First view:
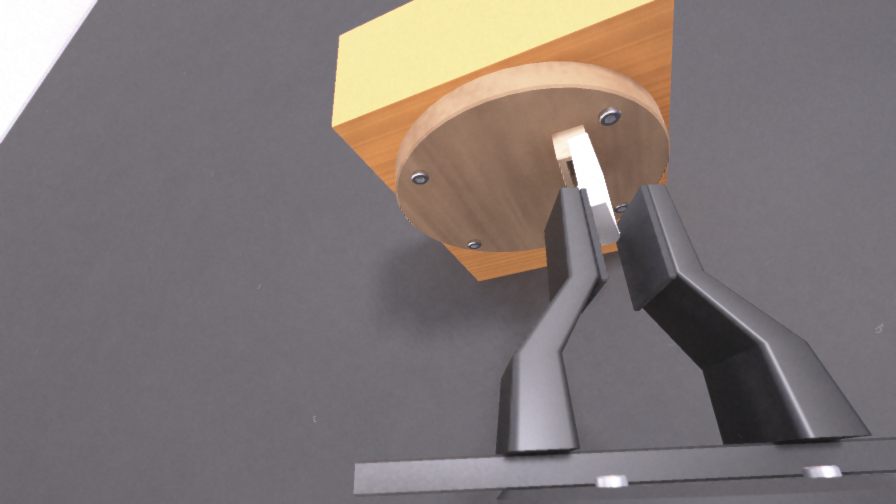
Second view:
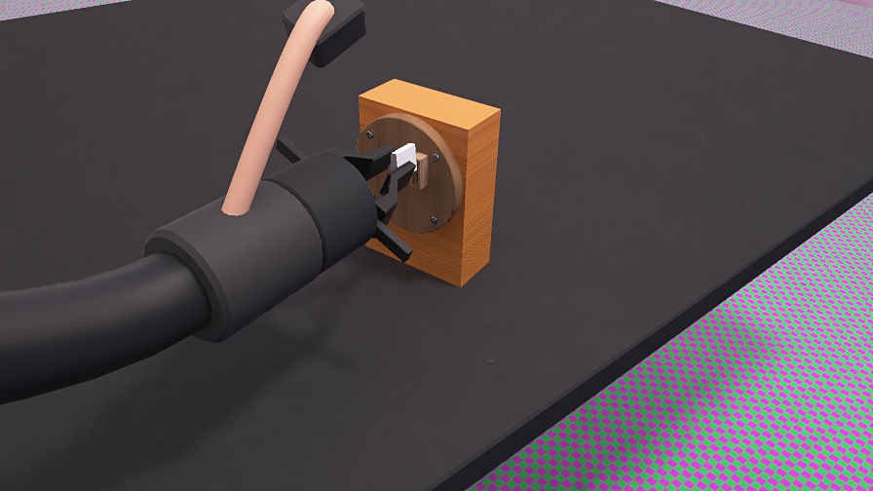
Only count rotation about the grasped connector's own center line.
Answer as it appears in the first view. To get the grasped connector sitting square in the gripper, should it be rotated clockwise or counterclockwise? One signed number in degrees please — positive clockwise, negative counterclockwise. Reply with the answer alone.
29

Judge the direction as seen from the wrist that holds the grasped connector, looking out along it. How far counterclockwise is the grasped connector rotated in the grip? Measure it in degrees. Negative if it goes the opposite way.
29

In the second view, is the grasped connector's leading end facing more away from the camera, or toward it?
Away

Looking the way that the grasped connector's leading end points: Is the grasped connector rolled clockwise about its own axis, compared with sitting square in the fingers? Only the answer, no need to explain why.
No

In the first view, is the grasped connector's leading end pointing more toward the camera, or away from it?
Away
